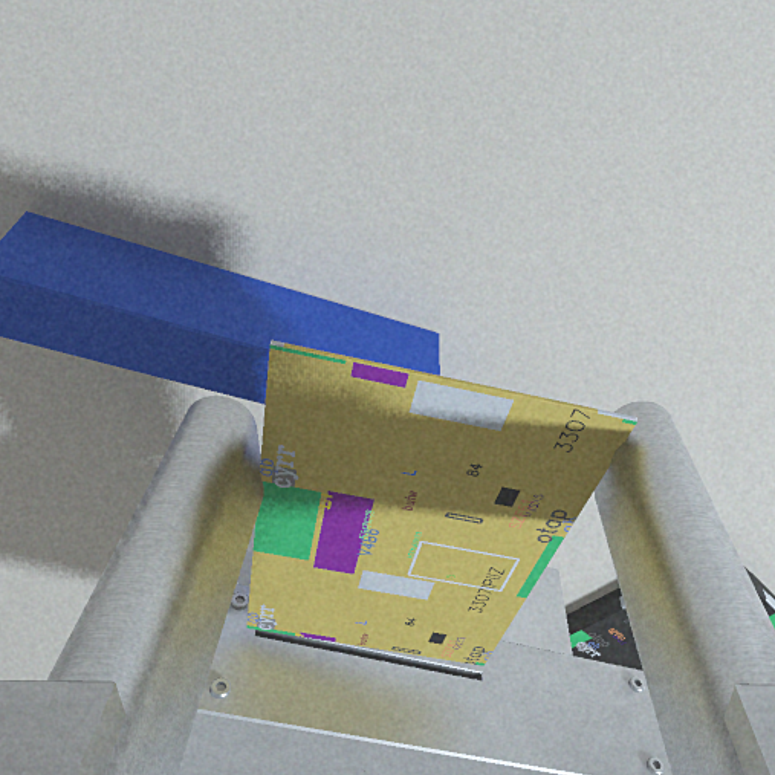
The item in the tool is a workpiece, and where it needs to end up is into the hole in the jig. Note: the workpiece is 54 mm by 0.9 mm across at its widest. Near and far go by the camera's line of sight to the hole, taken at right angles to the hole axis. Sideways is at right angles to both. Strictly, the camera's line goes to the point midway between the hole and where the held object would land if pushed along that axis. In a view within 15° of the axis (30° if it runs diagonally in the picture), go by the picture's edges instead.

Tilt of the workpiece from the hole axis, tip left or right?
right

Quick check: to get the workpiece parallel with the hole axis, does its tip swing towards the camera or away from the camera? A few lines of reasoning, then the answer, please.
Tip at (367, 646)
50 mm back along its center line: (411, 522)
If it were straight, that would be at (450, 500)
The difference has a component of 33.9 px towards the camera
At about 3.76 px/mm, that's 33.9 / 3.76 = 9.0 mm
Its tail end leans asin(9.0 / 50) = 10° that way, so its tip points away from the camera
Answer: towards

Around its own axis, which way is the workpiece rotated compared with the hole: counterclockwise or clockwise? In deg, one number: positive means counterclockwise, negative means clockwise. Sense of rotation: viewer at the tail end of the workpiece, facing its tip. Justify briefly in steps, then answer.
Across its tip, its midline runs from (253, 627) to (477, 663)
Matched to the hole, that would run from (252, 631) to (477, 659)
So it's rolled about 2° clockwise
Answer: -2

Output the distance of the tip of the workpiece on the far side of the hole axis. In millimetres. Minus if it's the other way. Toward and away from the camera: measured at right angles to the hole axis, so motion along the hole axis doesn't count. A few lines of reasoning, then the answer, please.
Tip at (367, 646), hole at (373, 654)
Gap along the axis ≈ 6.2 mm
Pushed straight in, it lands at (359, 660)
Its miss has a component of 11.7 px towards the camera
Scale that way ≈ 3.65 px/mm
Offset = 11.7 / 3.65 = 3.2 mm
Answer: -3.2

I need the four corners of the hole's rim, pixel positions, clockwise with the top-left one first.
(257, 627), (480, 672), (480, 680), (256, 635)

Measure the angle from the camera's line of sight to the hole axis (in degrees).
36 degrees

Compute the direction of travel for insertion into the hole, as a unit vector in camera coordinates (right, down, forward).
[-0.37, 0.70, 0.61]

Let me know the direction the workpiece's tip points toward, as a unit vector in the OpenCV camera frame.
[-0.23, 0.64, 0.74]

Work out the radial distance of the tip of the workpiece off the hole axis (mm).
3.8 mm
